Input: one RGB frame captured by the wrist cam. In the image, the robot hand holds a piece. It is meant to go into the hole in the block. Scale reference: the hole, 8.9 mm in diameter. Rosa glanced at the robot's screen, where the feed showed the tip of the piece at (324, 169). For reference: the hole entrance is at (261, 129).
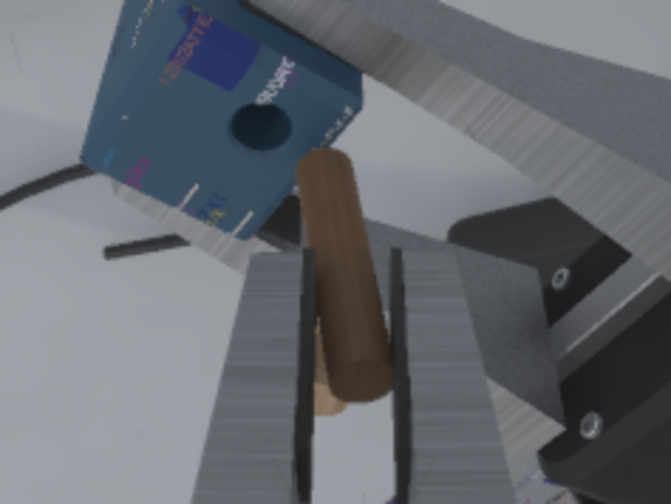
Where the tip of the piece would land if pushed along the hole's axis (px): (324, 161)
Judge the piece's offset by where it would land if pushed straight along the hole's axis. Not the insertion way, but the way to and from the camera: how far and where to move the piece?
5.3 mm closer to the camera
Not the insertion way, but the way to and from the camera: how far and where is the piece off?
5.3 mm too far from the camera
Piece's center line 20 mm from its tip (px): (341, 265)
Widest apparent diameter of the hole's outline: 61 px
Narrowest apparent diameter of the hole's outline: 48 px
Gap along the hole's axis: 1.9 mm
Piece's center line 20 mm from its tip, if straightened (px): (322, 265)
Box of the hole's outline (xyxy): [230, 105, 291, 153]
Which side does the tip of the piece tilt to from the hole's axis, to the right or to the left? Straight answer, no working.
Left
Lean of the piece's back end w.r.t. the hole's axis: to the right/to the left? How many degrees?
8° right
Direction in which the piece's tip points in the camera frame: [-0.13, -0.67, 0.73]
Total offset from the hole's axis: 10.9 mm
